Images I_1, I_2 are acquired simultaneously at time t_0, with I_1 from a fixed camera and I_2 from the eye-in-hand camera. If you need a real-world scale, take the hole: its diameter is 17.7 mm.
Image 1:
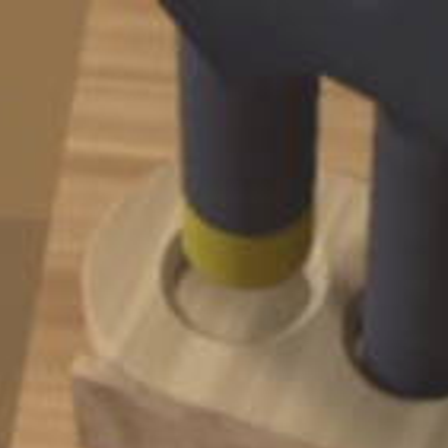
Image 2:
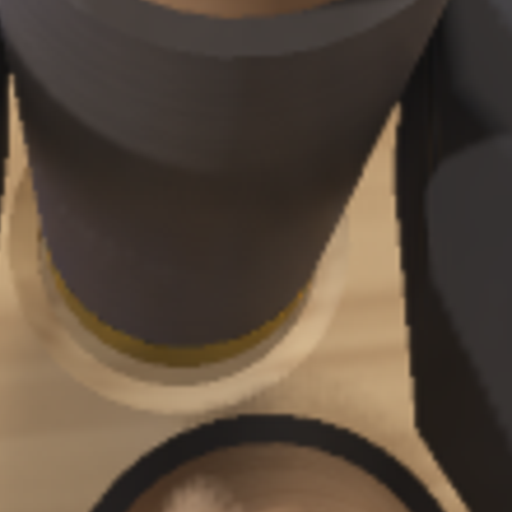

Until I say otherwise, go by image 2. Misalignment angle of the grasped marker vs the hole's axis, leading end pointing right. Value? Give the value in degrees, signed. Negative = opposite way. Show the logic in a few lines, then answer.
Leading end at (182, 231)
50 mm back along its center line: (205, 48)
If it were straight, that would be at (202, 42)
The difference has a component of 3.6 px right
At about 24.19 px/mm, that's 3.6 / 24.19 = 0.1 mm
Its top leans asin(0.1 / 50) = 0° that way
Final answer: 0
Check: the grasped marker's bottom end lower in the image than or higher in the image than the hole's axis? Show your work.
Leading end at (182, 231), hole at (179, 239)
Gap along the axis ≈ 7.4 mm
Pushed straight in, it lands at (180, 249)
Its miss has a component of 10.6 px toward the bottom of the picture
Scale that way ≈ 16.17 px/mm
Offset = 10.6 / 16.17 = 0.7 mm
Final answer: lower
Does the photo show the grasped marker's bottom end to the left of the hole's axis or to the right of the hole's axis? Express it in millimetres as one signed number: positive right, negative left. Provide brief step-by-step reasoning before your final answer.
Leading end at (182, 231), hole at (179, 239)
Gap along the axis ≈ 7.4 mm
Pushed straight in, it lands at (180, 249)
Its miss has a component of 0.7 px right
Scale that way ≈ 16.2 px/mm
Offset = 0.7 / 16.2 = 0.0 mm
Final answer: 0.0
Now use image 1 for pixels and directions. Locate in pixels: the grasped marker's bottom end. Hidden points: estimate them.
(248, 240)
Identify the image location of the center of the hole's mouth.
(244, 273)
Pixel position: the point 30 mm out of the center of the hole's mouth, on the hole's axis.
(242, 123)
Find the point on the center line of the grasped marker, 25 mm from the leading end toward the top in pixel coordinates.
(248, 112)
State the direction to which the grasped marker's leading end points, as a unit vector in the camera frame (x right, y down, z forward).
[0.01, 0.42, 0.91]
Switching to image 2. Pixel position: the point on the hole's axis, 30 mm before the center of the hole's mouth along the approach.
(188, 149)
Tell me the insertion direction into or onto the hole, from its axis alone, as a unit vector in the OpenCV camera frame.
[-0.05, 0.29, 0.96]
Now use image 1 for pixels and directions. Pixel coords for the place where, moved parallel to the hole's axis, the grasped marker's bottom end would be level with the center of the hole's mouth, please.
(249, 275)
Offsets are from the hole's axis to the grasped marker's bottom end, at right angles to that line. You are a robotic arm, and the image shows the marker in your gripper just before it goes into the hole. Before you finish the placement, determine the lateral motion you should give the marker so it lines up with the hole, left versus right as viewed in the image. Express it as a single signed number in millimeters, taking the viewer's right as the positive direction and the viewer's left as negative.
-0.6 mm
